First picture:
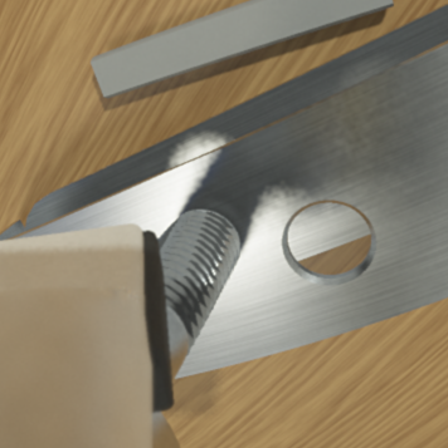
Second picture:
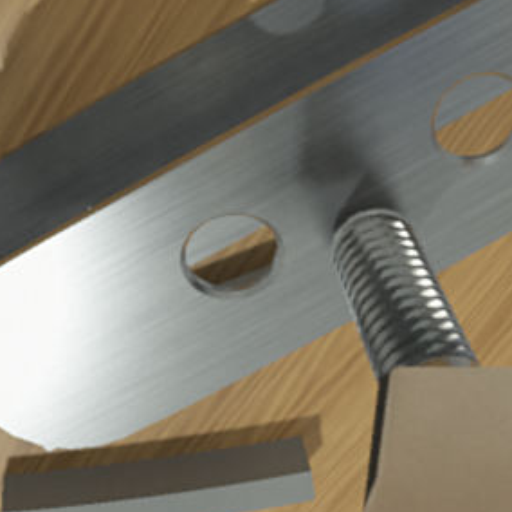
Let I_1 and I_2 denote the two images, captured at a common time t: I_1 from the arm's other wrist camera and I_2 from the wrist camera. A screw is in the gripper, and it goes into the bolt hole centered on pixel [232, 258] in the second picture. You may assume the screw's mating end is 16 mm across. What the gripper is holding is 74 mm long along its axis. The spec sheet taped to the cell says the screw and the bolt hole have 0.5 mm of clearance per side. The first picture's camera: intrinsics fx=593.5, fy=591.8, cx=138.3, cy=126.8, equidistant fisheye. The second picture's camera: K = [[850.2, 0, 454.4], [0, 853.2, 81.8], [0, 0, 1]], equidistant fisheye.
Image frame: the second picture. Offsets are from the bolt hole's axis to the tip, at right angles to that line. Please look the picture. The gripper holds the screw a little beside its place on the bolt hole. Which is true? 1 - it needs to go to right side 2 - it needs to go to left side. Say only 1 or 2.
2
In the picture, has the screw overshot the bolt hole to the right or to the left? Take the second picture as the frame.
It has overshot to the right.
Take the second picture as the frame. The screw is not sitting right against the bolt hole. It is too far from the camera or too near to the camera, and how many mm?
Too far from the camera, by 4.4 mm.
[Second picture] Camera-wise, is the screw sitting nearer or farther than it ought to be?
farther
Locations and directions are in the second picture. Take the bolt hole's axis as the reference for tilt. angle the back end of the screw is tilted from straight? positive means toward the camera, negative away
-4°
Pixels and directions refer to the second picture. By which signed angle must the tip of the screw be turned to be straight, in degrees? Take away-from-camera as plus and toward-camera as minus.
+4°
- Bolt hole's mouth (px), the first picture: (328, 244)
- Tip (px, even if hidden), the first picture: (204, 244)
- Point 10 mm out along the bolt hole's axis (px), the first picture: (325, 269)
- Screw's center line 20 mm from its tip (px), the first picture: (173, 288)
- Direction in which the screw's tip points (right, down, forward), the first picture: [0.36, -0.21, 0.91]
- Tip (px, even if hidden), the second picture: (371, 241)
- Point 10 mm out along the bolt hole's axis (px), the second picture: (240, 292)
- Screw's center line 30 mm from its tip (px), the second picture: (422, 360)
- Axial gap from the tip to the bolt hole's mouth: 1.8 mm
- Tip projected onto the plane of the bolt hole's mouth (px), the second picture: (368, 235)
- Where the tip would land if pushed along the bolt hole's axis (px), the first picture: (206, 240)
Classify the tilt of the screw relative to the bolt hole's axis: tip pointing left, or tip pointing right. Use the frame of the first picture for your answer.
Right
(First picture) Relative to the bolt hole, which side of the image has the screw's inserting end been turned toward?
Right
